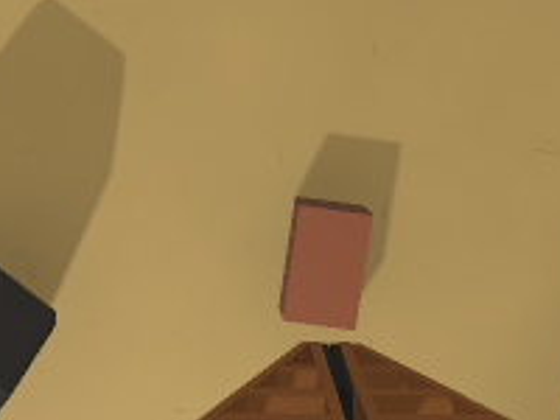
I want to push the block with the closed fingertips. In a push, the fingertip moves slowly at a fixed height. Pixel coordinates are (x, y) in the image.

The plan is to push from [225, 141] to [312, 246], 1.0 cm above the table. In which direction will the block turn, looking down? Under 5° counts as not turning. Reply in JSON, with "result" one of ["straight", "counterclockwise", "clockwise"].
{"result": "clockwise"}
